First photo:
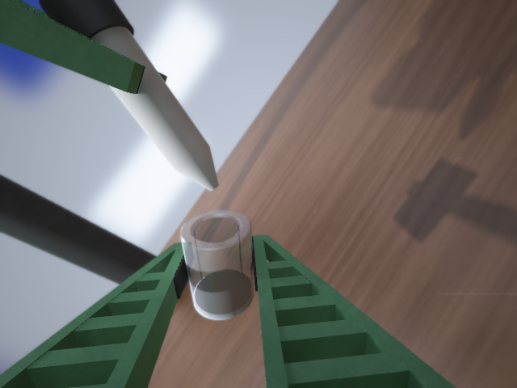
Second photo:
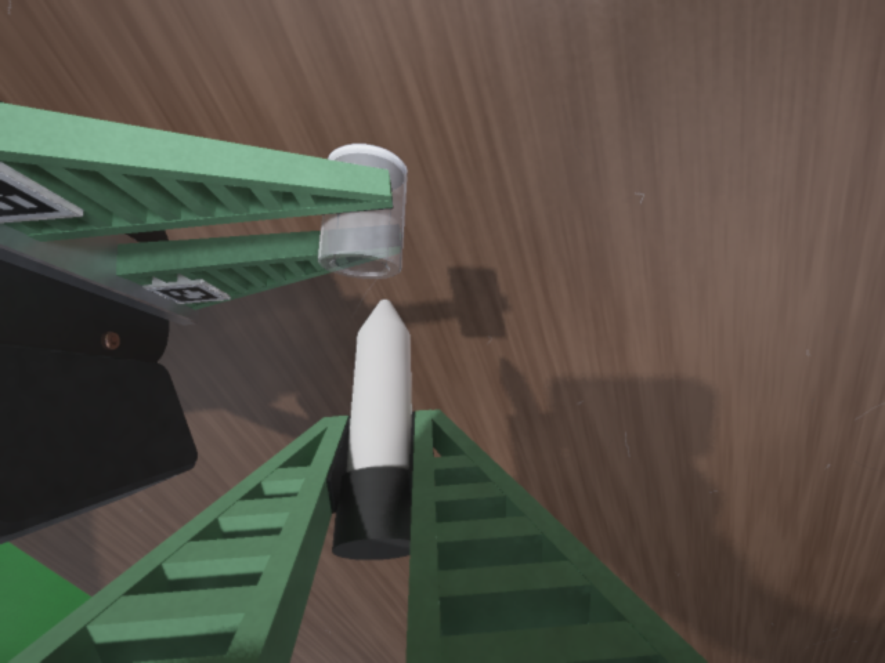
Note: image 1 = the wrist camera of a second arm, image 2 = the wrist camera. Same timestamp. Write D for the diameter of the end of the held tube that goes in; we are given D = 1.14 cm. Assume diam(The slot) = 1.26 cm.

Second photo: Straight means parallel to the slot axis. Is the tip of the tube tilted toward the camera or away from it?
away

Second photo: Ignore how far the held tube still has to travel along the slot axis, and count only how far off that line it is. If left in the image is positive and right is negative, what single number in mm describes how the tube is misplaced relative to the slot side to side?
-6 mm

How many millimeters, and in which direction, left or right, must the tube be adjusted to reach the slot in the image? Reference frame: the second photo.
6 mm, left

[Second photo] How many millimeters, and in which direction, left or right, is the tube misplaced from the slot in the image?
6 mm, right

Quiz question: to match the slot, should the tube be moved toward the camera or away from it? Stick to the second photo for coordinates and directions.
Away from it

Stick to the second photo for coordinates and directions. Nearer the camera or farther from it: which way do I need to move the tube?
Farther from it.

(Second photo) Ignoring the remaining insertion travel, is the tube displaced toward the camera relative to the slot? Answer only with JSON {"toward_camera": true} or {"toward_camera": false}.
{"toward_camera": true}
